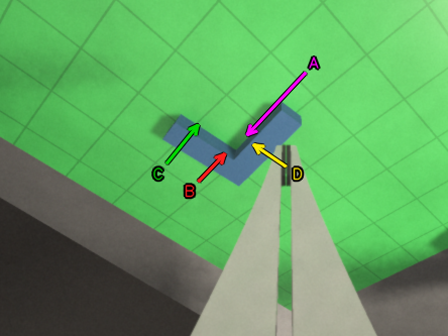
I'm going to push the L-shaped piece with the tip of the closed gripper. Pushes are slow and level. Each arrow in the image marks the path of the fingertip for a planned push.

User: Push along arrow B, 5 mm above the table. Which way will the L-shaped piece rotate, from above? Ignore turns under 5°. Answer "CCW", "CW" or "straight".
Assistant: straight
